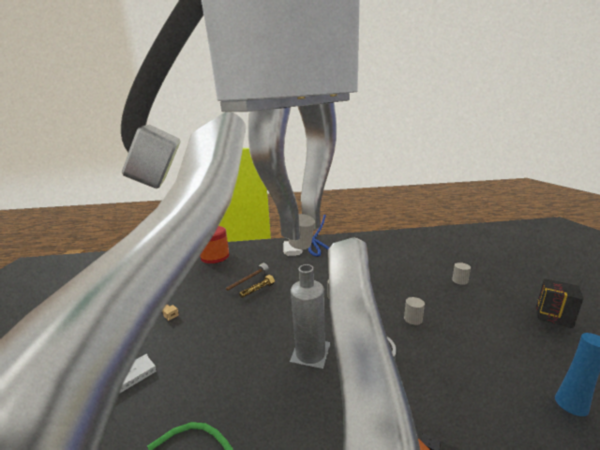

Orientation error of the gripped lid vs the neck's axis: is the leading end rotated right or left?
left

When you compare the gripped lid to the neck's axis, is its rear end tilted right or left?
right

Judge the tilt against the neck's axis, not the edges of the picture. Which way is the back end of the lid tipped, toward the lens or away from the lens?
Toward the lens

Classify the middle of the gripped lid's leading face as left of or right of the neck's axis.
left

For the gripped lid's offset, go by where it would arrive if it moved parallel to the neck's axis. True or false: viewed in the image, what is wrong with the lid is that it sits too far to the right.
False

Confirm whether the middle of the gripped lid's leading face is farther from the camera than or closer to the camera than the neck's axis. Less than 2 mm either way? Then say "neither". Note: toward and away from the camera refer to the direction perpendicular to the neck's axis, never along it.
farther

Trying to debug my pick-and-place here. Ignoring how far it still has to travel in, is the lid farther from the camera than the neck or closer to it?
Farther
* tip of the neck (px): (306, 268)
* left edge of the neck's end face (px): (298, 268)
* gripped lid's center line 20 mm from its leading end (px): (302, 222)
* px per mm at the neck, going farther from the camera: 0.6
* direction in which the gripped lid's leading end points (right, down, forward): [-0.11, 0.84, 0.53]
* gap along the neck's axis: 2.1 cm
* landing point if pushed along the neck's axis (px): (301, 264)
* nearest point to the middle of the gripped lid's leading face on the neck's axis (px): (304, 246)
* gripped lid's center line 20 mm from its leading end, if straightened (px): (298, 221)
